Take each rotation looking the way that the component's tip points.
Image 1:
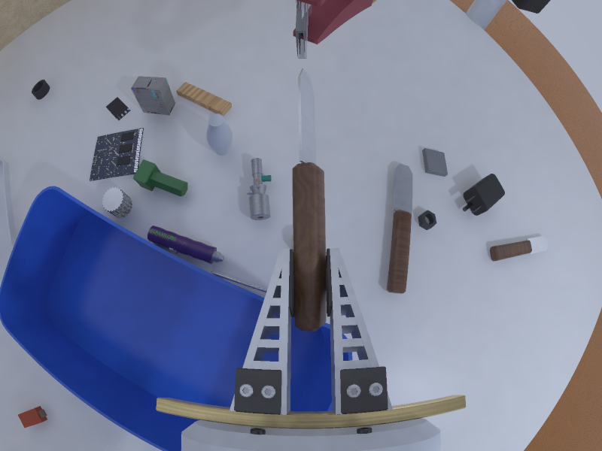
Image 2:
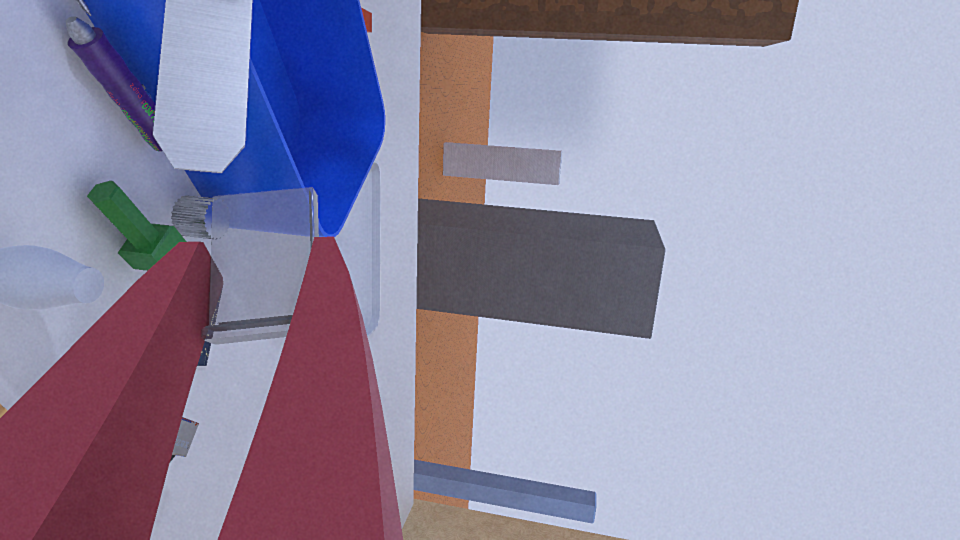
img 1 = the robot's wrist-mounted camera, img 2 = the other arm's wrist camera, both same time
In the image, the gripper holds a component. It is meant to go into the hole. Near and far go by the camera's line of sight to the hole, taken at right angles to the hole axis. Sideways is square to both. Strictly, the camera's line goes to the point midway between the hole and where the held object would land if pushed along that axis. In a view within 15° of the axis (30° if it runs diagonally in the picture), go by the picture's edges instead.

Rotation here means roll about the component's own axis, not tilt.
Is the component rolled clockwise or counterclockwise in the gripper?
counterclockwise
